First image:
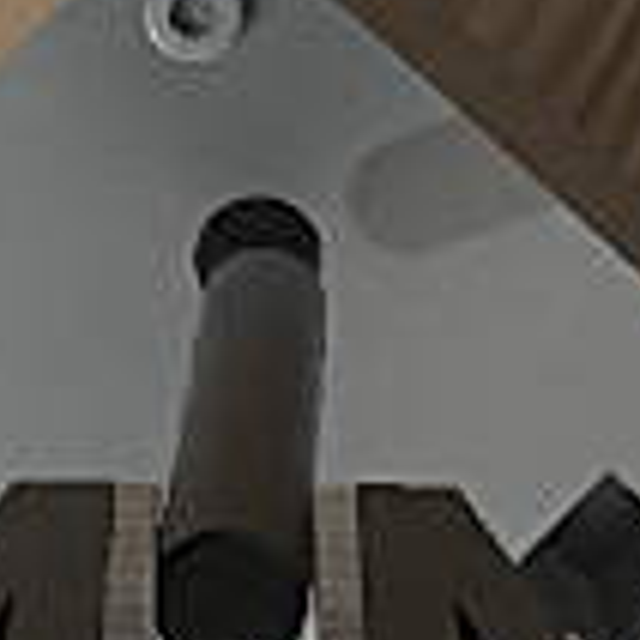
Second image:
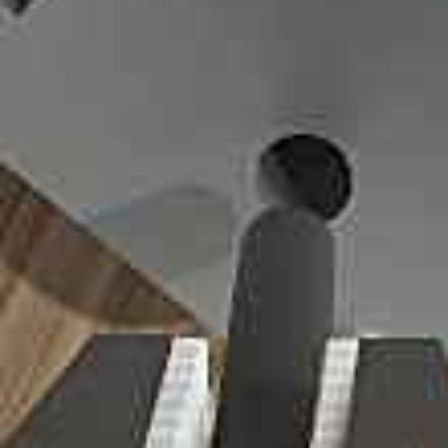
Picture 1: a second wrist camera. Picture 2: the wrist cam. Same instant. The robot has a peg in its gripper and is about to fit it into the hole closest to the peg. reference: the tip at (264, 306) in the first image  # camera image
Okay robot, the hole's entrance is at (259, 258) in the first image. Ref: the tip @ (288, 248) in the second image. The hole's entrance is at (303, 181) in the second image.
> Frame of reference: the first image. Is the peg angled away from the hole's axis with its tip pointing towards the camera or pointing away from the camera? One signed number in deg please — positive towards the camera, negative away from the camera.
0
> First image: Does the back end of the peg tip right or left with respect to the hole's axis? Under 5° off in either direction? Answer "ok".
ok
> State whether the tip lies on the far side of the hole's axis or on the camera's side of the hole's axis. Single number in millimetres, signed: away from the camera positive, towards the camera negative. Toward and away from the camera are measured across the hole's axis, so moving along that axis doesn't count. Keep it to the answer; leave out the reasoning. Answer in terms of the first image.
-1
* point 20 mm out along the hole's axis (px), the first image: (259, 373)
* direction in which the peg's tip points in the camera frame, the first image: [0.07, -0.23, 0.97]
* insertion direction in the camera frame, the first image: [0.03, -0.22, 0.97]
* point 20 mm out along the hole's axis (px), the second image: (280, 297)
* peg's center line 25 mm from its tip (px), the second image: (271, 415)
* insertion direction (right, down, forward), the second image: [0.01, -0.49, 0.87]
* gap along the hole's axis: 11 mm
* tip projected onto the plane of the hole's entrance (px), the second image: (300, 188)
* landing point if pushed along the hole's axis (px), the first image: (263, 249)
